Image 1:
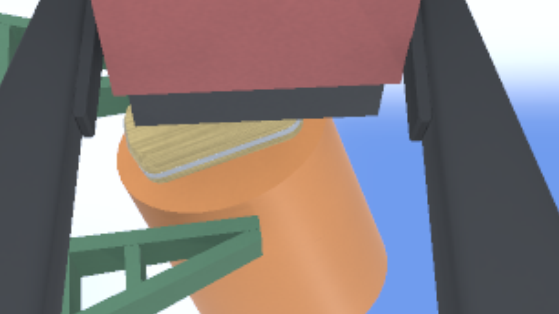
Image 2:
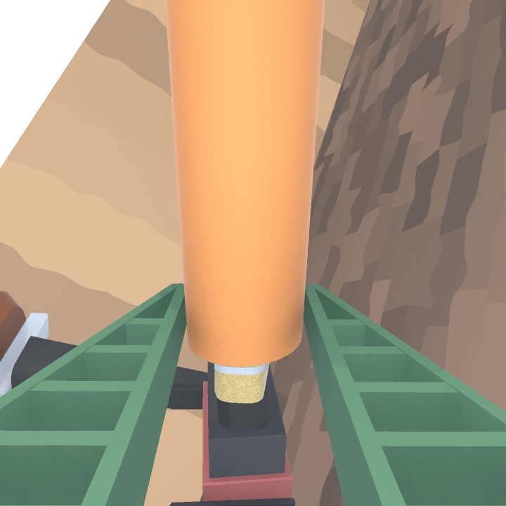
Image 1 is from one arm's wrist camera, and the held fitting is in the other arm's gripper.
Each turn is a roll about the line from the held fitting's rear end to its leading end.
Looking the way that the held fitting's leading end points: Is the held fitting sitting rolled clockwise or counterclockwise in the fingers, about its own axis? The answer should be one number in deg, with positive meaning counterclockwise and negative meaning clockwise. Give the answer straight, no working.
-7

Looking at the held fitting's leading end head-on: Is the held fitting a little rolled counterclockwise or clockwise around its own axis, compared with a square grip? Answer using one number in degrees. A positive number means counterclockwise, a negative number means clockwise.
7
